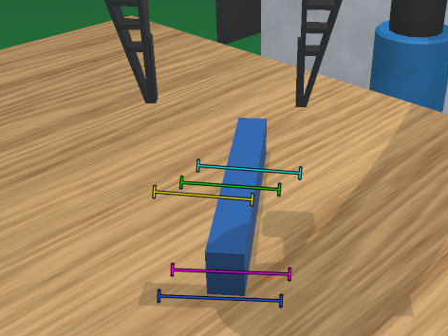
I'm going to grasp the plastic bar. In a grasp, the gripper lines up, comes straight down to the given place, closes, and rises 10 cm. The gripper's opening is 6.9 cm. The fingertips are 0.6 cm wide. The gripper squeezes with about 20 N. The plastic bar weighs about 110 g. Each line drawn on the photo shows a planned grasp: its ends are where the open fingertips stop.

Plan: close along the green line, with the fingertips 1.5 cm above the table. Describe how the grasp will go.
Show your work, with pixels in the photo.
Open fingertips: (181, 182) and (279, 189)
Way in: clear.
The fingers overlap it by 1.5 cm from their tips.
Width at the pads: 2.3 cm
Once gripped, the pads press on it about 5° from head-on.
Weight: about 110 g
Center of mass: (241, 193), 0.8 cm horizontally from the middle of where it's gripped
The pads can hold that.
Answer: It's held firmly, and lifts cleanly.
